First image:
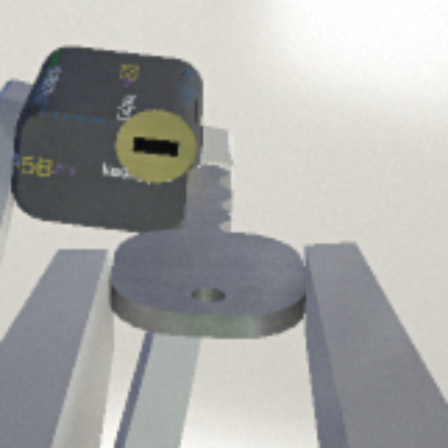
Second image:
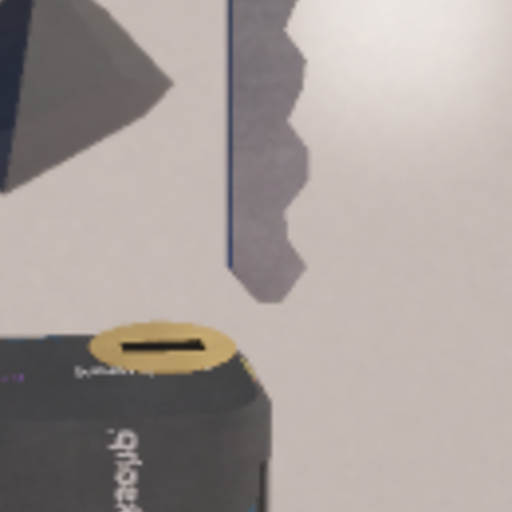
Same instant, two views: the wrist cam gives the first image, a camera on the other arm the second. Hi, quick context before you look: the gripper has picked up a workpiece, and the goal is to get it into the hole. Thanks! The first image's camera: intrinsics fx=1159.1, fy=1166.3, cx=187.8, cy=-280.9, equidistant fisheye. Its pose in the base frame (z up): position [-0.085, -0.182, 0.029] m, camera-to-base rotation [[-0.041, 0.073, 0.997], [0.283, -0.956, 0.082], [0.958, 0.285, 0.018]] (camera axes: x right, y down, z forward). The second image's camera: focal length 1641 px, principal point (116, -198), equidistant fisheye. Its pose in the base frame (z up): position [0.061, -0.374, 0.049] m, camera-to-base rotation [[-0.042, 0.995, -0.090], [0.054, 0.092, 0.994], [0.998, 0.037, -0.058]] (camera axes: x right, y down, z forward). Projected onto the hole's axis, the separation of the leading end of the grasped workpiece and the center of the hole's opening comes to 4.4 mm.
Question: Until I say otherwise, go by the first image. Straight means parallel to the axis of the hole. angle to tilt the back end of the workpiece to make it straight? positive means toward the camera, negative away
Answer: -2.9°
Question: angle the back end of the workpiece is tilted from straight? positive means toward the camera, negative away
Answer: +2.9°
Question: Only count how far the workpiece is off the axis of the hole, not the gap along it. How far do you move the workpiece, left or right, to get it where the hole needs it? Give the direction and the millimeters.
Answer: 8.8 mm left
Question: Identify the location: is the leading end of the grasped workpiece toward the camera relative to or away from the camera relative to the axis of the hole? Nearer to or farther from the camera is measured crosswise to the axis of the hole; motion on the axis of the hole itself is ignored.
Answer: Away
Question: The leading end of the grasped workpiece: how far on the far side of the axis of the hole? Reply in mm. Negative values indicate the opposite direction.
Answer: 1.7
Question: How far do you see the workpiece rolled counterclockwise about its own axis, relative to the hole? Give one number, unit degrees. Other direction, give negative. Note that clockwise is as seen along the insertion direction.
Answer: 3.5
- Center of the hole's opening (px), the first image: (155, 146)
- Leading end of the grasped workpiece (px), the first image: (209, 171)
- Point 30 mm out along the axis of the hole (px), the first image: (144, 231)
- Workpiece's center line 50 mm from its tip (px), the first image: (207, 322)
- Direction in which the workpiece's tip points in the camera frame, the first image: [0.02, 0.02, 1.00]
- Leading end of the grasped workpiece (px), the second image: (267, 299)
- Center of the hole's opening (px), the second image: (162, 346)
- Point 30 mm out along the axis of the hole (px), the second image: (166, 9)
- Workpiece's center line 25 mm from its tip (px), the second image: (268, 14)
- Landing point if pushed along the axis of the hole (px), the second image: (265, 346)
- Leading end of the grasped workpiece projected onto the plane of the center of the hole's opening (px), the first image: (210, 160)
